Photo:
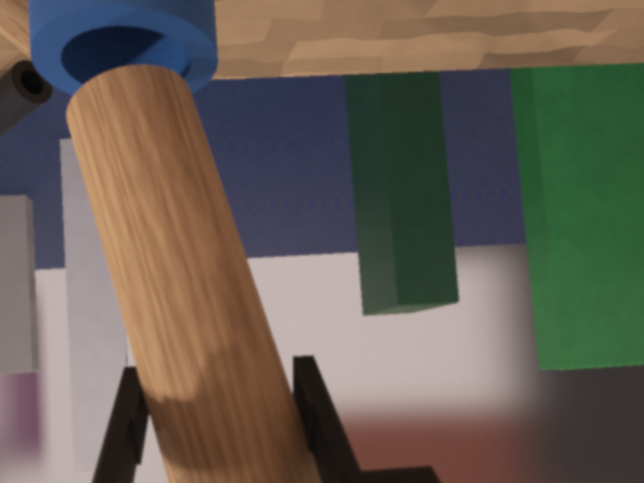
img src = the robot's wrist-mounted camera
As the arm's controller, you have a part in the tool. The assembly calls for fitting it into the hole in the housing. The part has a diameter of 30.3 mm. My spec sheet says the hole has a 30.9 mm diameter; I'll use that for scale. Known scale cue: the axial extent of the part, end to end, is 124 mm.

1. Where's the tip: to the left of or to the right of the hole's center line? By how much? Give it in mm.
0 mm
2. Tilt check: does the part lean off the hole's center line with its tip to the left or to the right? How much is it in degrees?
Left, 13°
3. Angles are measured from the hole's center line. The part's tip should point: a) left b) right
b
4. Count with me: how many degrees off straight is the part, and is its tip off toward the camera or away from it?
11 degrees, away from the camera.
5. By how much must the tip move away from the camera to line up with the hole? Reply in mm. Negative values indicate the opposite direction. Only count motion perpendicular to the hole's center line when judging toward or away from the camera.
0
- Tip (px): (130, 109)
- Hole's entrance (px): (127, 64)
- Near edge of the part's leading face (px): (125, 66)
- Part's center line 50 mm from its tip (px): (189, 301)
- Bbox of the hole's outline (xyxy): [60, 26, 190, 94]
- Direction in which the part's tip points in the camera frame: [-0.30, -0.93, 0.20]
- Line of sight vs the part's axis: 55°
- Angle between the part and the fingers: 55°
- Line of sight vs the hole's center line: 61°
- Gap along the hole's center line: 11 mm
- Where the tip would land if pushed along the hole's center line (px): (128, 64)
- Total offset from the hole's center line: 0 mm
